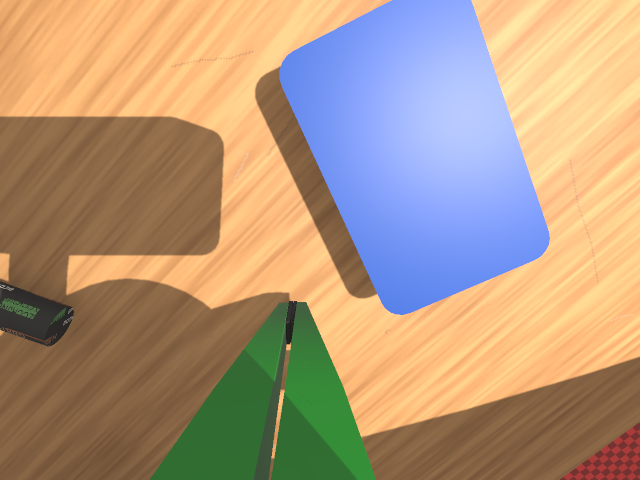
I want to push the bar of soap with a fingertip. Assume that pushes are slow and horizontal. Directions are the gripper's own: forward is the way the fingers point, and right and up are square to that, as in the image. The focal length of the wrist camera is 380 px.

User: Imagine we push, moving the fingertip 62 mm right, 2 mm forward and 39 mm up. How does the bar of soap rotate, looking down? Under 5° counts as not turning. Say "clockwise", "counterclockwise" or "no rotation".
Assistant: counterclockwise
